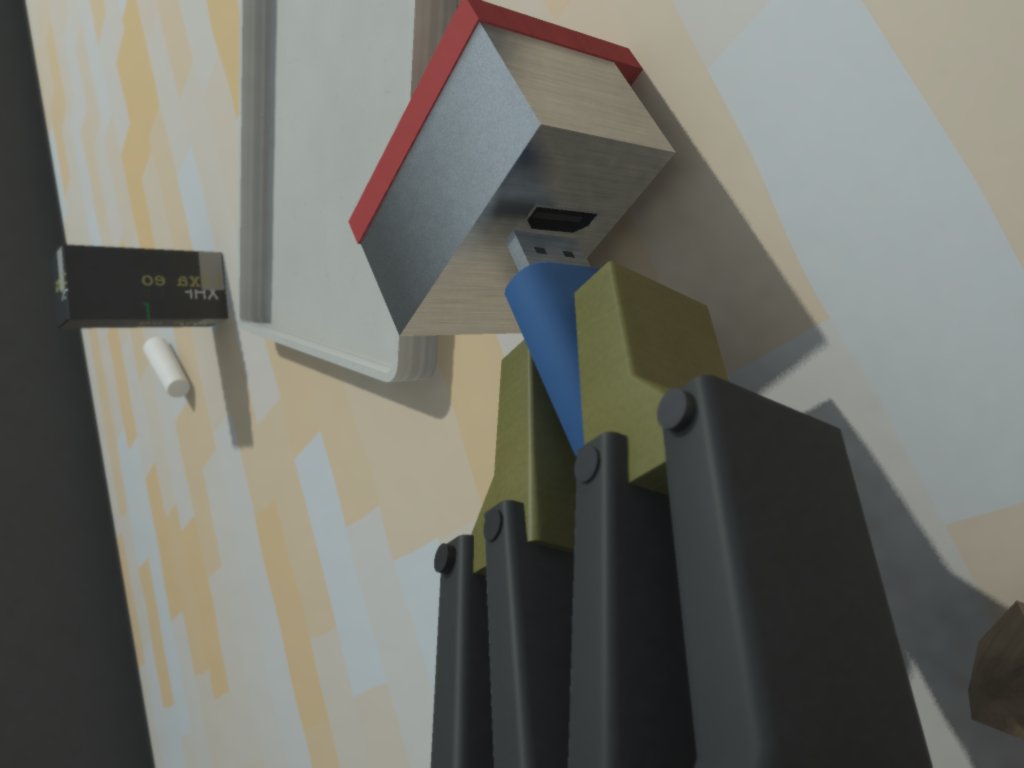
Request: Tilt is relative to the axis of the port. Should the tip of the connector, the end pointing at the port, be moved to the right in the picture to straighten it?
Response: No

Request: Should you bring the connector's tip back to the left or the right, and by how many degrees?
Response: The left, 2°

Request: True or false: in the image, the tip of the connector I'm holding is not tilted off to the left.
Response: True

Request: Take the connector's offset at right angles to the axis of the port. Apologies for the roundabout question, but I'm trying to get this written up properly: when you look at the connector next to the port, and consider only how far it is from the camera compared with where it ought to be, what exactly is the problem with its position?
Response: It's too close to the camera

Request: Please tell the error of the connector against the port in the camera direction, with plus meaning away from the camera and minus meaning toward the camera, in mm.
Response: -3.3 mm

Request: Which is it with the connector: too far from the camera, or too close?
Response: Too close to the camera, 3.3 mm.

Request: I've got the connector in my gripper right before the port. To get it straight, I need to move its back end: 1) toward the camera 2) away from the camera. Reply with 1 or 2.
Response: 2

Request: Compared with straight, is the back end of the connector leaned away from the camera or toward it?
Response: Toward the camera

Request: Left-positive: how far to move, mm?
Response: -5.1 mm

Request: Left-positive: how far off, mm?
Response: 5.1 mm
